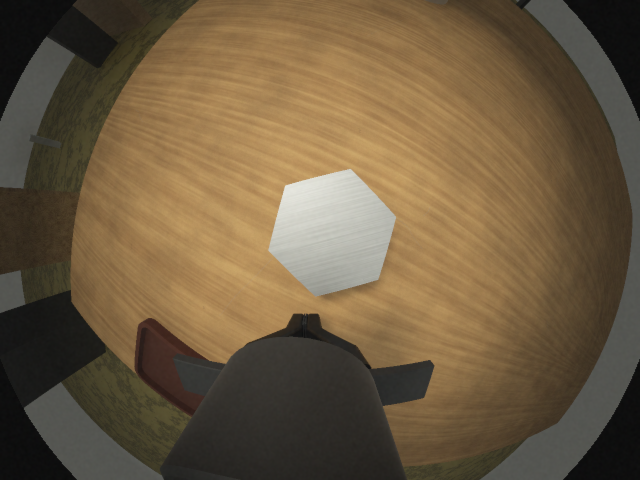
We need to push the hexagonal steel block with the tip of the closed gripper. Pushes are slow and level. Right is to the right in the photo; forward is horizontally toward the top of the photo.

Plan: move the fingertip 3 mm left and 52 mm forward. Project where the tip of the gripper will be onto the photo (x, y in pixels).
[300, 256]

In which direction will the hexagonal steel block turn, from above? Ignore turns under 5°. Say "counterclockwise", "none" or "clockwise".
clockwise
